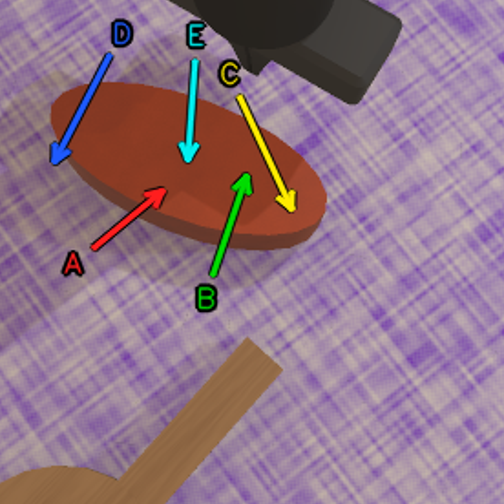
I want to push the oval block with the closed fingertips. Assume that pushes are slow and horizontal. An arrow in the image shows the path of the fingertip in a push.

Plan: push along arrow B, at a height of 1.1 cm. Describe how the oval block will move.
It slides, and turns counterclockwise by about 30° (seen from above).
